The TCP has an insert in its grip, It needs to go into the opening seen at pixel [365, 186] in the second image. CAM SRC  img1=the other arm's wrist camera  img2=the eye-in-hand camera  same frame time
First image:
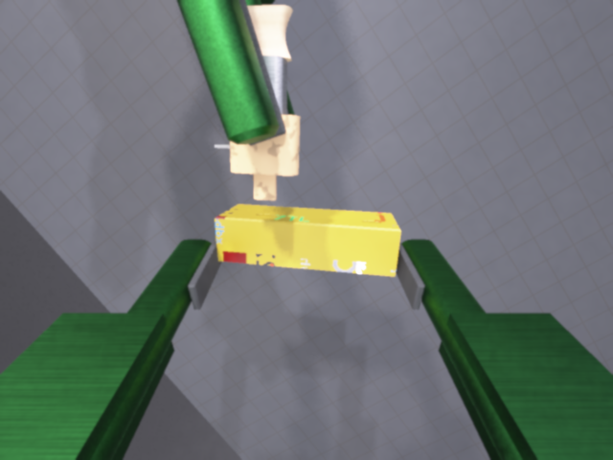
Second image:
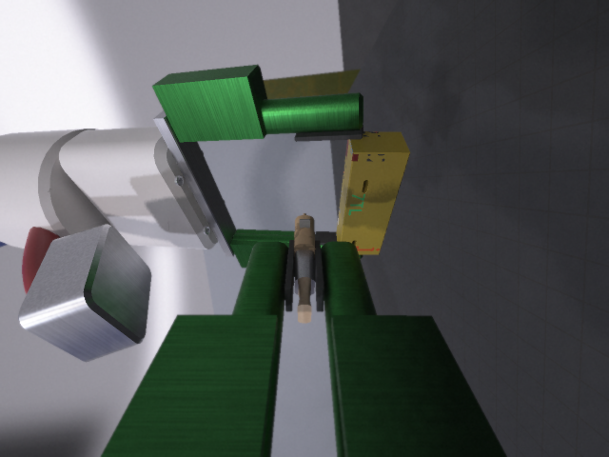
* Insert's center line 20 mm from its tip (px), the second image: (304, 258)
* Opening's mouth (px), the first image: (265, 214)
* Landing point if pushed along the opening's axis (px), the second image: (304, 199)
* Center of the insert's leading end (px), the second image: (304, 218)
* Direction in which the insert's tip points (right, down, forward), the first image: [-0.04, 0.95, 0.31]
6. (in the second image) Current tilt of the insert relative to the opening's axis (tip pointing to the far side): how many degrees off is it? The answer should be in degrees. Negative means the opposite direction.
-1
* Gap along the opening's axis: 1.09 cm
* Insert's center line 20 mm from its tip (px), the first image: (264, 115)
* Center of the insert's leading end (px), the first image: (265, 199)
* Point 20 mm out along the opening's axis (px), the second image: (373, 221)
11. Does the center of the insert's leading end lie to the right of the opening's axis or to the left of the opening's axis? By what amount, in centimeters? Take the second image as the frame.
2.56 cm left
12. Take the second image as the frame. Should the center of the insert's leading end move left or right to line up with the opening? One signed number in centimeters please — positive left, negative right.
-2.56
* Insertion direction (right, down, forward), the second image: [0.00, -0.73, 0.69]
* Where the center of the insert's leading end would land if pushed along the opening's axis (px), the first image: (265, 239)
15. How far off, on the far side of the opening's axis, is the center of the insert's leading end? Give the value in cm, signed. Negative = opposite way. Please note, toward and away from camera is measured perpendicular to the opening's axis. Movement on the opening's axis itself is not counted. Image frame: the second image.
+0.33
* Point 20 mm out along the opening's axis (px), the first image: (264, 156)
